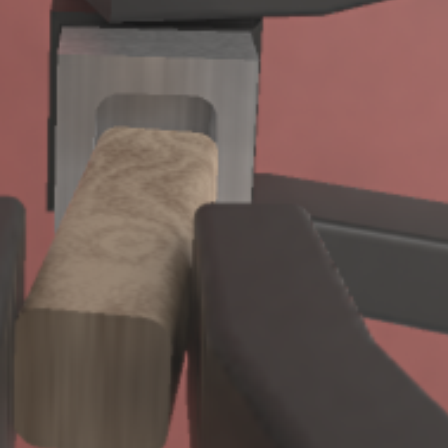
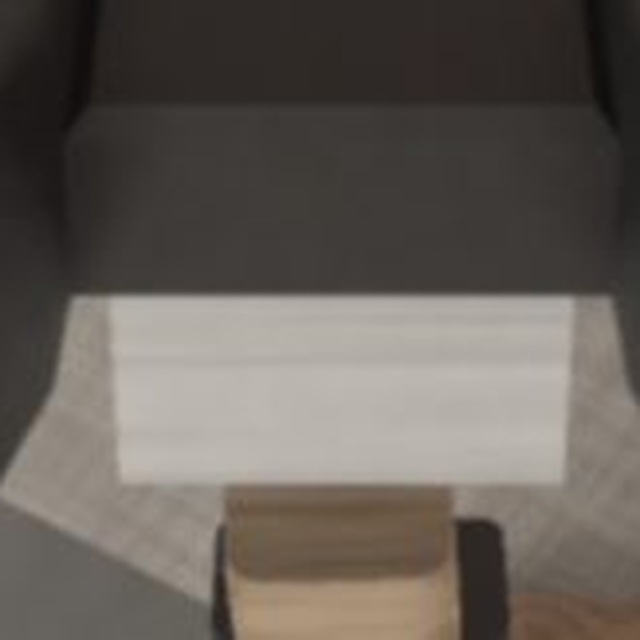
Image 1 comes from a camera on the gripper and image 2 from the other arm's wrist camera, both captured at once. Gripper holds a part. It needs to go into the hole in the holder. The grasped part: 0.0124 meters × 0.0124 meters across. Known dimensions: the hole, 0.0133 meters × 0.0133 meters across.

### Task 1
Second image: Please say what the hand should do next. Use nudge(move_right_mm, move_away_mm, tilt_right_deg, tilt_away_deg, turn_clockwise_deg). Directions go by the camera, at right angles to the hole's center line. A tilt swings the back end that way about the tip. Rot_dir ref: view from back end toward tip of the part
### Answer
nudge(0.2, 0.0, -3, -8, 0)
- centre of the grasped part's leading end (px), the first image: (156, 186)
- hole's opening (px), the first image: (154, 153)
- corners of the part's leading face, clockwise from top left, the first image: (97, 125), (219, 134), (213, 246), (95, 236)
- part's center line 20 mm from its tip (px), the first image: (128, 269)
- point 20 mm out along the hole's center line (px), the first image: (158, 216)
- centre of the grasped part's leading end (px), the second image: (338, 480)
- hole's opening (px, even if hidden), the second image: (341, 323)
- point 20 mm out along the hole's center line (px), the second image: (341, 587)
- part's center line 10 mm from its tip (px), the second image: (347, 584)
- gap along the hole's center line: 12 mm
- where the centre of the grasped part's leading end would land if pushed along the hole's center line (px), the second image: (338, 322)
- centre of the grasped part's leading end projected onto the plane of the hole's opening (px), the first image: (154, 151)
